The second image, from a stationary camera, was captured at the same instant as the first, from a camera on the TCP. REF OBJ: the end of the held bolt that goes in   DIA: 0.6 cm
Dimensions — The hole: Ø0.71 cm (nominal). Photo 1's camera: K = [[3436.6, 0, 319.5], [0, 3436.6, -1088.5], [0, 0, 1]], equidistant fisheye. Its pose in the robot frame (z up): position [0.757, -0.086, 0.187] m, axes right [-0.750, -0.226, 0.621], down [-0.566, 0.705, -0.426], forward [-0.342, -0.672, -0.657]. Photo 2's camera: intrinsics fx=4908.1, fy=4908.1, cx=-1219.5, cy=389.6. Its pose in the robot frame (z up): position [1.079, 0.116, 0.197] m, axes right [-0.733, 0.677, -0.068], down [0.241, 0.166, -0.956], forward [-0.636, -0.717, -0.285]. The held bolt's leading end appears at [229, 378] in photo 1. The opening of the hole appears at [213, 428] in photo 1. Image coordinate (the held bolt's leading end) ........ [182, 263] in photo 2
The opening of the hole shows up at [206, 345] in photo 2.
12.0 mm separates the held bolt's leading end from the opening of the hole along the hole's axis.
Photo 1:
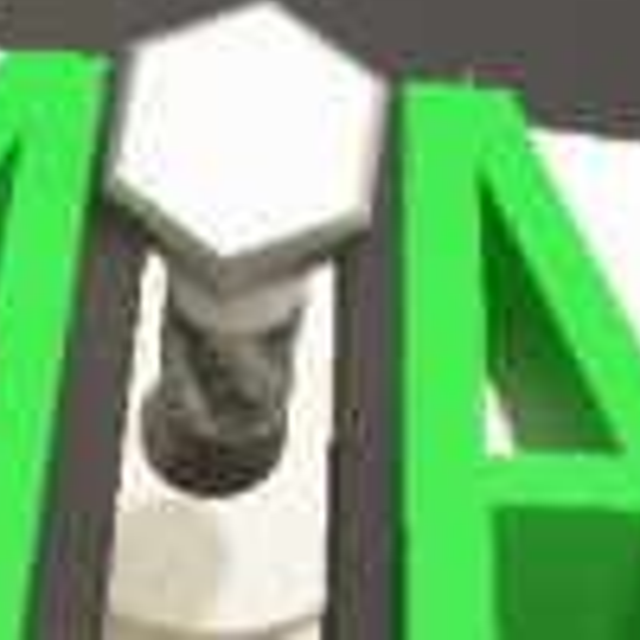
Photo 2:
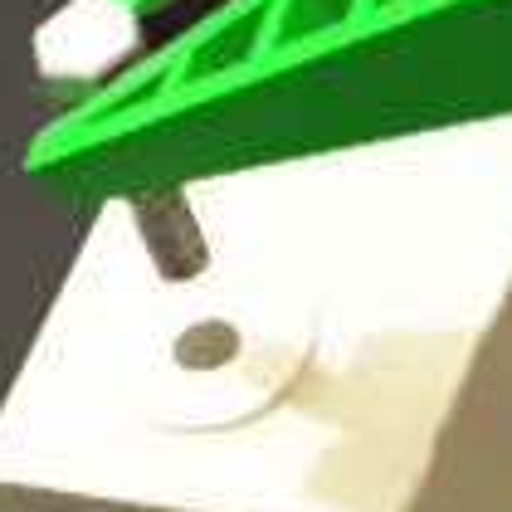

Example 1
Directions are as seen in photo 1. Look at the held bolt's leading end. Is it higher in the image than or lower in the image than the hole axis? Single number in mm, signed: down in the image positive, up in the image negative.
1
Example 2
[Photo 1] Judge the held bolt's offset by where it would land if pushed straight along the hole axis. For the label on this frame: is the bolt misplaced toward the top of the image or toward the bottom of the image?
Bottom
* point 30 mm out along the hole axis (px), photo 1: [227, 248]
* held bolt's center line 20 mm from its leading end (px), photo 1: [238, 242]
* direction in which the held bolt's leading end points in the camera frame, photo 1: [-0.04, 0.64, 0.77]
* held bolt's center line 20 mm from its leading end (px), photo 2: [125, 128]
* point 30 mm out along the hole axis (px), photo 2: [125, 145]
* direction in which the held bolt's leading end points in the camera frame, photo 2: [0.45, 0.61, 0.65]
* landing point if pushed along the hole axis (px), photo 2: [213, 341]
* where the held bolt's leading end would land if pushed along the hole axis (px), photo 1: [223, 441]
